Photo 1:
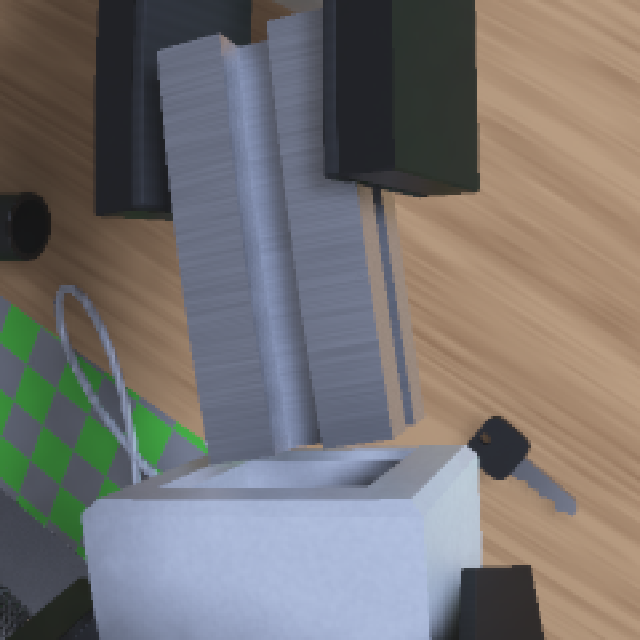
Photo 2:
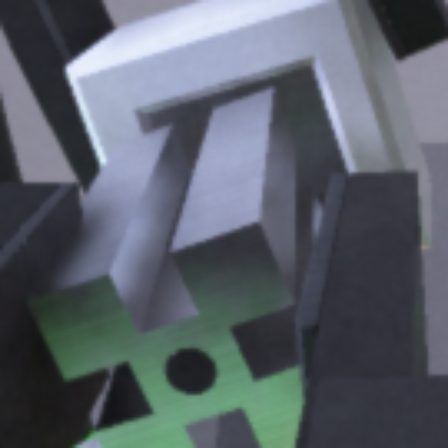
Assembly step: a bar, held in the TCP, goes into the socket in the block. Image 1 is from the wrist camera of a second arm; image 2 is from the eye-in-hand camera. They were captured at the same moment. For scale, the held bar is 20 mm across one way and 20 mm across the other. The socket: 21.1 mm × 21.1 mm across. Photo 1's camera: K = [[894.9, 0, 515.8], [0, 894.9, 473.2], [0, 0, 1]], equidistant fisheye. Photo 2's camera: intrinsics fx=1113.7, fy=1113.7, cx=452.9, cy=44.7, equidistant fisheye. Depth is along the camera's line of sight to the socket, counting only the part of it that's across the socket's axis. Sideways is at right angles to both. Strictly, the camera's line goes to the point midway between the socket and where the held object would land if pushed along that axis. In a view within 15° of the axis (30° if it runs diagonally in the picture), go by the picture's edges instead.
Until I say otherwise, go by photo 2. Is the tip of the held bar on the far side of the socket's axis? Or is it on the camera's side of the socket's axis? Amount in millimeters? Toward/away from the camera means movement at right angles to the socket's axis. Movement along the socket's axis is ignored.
Far side, 2.9 mm
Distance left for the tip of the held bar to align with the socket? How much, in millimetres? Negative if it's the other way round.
-2.2
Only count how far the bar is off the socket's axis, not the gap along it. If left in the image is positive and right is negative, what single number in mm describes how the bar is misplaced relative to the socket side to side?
+2.2 mm
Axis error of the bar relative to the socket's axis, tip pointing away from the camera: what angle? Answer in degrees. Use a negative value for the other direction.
4
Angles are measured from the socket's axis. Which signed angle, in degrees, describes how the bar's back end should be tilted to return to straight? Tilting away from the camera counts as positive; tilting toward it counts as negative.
+4°
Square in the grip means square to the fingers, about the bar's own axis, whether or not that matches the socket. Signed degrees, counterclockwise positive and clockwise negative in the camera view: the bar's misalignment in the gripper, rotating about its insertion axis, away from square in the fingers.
16°
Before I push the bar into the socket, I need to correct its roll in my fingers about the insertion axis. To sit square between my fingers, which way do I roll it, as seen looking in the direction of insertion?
Clockwise
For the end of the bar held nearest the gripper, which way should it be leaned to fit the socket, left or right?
left
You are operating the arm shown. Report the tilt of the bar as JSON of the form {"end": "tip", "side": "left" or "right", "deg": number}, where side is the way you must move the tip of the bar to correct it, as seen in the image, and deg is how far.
{"end": "tip", "side": "right", "deg": 5}
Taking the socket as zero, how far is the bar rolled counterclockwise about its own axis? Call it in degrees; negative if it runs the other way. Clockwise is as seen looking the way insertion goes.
2
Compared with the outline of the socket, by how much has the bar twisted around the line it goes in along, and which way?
Anticlockwise, 2°.
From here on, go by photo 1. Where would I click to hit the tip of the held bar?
[324, 439]
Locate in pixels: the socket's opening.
[295, 466]
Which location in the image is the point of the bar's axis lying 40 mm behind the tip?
[277, 93]
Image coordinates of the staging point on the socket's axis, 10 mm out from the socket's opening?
[289, 378]
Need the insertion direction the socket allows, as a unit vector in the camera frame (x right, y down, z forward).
[0.03, 0.98, 0.18]
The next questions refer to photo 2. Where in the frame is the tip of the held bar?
[225, 193]
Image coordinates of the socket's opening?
[255, 173]
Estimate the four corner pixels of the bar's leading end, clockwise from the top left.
[114, 145], [273, 87], [334, 240], [180, 294]
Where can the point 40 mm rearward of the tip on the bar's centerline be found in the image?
[195, 343]
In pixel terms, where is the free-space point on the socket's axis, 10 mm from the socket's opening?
[242, 202]
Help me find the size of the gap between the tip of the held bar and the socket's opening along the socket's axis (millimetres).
3.0 mm
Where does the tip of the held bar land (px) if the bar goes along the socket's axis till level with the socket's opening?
[229, 185]
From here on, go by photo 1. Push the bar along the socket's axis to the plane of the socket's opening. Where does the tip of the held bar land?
[326, 465]
